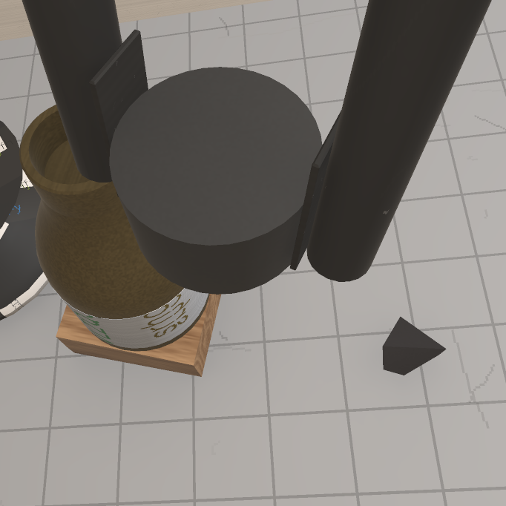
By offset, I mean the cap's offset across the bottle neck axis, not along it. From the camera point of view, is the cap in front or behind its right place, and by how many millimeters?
In front, 36.3 mm

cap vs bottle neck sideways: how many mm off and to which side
22.7 mm, right

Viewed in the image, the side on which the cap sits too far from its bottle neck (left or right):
Right
